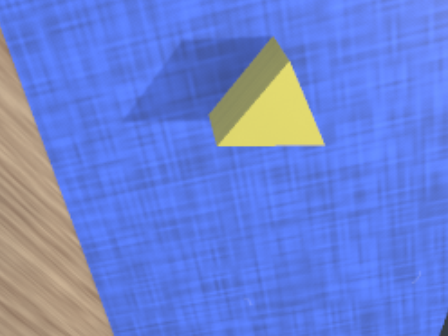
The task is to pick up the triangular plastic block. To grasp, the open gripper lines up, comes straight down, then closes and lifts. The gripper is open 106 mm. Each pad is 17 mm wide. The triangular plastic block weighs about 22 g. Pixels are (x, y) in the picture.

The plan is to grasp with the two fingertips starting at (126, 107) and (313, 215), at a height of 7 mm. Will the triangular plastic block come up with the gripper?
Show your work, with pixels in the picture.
Way in: clear.
Between the pads: nothing. They close 5 mm to the side of it.
Answer: No.
